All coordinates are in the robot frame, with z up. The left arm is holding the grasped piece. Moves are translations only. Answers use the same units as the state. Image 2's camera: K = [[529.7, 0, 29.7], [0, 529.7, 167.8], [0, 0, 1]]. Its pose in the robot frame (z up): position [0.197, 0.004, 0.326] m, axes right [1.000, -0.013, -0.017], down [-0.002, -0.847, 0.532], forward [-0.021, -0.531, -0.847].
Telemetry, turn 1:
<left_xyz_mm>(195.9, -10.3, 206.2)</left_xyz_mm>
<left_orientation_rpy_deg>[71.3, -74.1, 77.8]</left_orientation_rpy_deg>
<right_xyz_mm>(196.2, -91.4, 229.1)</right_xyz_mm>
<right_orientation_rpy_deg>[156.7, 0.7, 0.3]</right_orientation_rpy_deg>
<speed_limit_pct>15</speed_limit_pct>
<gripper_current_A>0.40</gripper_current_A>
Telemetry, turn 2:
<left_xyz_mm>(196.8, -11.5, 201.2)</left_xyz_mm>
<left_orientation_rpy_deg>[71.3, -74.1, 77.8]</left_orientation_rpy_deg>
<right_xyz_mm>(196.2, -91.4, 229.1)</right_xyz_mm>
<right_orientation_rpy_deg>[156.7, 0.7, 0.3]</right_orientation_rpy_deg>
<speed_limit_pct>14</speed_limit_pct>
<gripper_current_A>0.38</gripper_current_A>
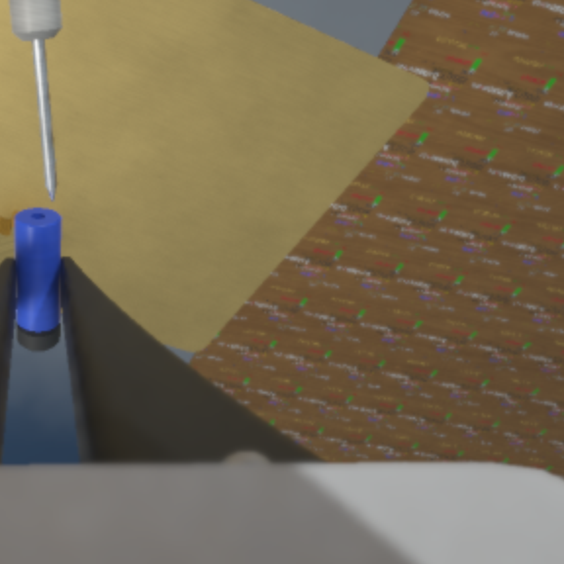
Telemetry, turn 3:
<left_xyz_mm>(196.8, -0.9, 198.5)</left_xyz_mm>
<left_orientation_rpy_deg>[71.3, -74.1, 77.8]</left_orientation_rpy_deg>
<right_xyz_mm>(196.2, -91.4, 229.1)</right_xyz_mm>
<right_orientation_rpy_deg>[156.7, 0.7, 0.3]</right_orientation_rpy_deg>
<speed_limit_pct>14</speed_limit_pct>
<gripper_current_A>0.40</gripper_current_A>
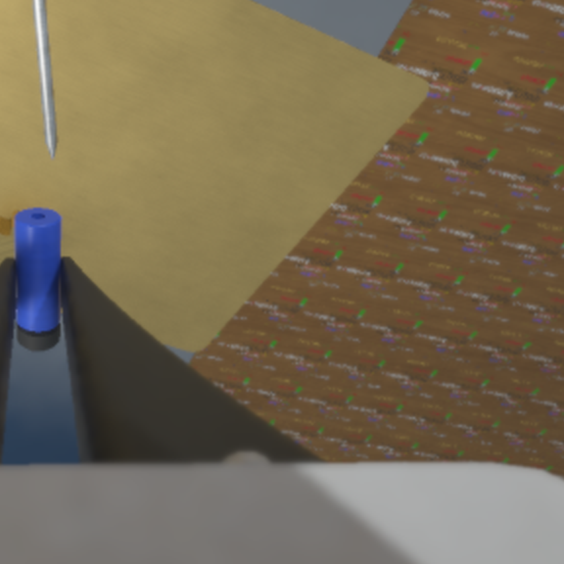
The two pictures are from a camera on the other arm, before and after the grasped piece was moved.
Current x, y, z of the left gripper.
(196.8, -0.9, 198.5)
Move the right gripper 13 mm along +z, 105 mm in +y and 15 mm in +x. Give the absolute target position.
(211.2, 13.6, 242.1)
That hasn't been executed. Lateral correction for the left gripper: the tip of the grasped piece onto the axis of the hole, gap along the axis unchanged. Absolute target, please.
(193.0, 0.2, 202.7)
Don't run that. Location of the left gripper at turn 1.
(195.9, -10.3, 206.2)
